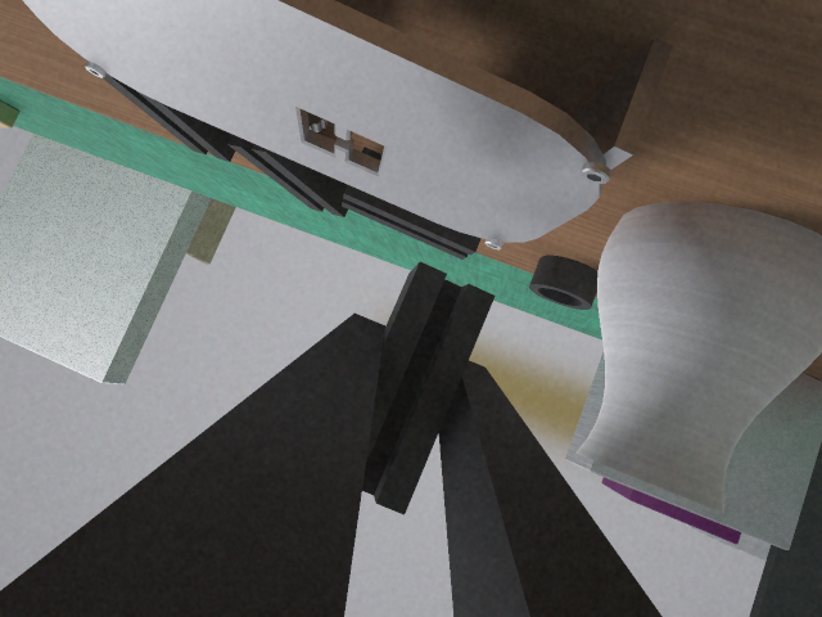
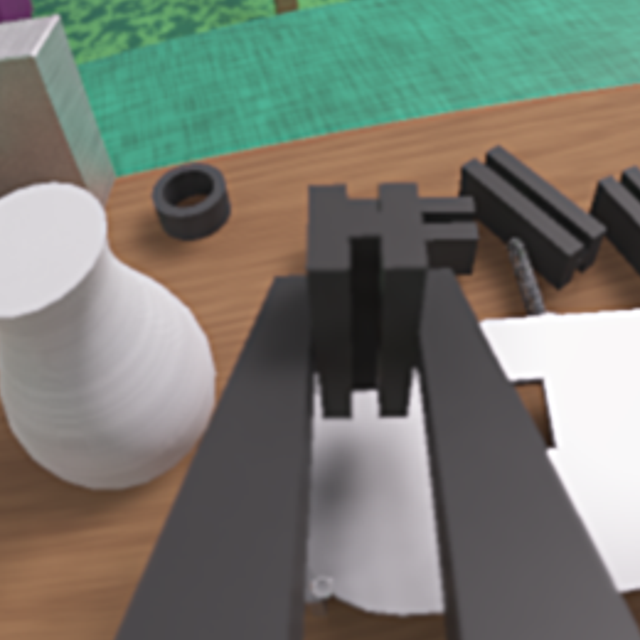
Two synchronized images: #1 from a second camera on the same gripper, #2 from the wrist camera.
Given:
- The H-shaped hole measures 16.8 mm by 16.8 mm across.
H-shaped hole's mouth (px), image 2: (511, 414)
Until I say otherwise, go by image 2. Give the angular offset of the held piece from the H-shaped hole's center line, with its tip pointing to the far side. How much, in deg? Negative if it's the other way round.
0
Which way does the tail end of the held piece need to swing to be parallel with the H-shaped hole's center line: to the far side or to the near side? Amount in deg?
0°
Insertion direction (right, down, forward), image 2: [0.06, 0.65, 0.75]
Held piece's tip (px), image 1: (449, 283)
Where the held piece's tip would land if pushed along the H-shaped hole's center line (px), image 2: (365, 421)
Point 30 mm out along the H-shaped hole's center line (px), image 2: (539, 336)
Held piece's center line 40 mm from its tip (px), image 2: (364, 237)
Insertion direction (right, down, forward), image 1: [0.37, -0.92, 0.12]
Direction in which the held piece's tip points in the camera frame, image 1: [0.39, -0.91, 0.12]
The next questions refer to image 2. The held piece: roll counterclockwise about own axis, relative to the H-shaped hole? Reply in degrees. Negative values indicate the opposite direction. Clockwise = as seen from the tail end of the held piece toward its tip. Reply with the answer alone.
0
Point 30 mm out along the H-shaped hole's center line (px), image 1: (279, 283)
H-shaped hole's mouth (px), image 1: (340, 144)
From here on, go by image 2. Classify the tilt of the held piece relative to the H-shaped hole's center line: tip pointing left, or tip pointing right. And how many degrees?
Left, 1°
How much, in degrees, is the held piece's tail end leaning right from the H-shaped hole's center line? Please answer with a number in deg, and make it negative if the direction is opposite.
1
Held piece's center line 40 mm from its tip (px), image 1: (368, 473)
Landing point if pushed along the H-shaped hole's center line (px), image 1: (480, 207)
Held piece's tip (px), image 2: (364, 381)
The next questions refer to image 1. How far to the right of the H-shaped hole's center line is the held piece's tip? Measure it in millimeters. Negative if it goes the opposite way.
30.4
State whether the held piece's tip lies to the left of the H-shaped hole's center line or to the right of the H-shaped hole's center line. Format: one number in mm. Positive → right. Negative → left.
30.4
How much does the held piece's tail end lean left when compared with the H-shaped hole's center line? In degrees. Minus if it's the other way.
1
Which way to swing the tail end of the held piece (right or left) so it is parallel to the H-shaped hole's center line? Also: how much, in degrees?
Right, 1°
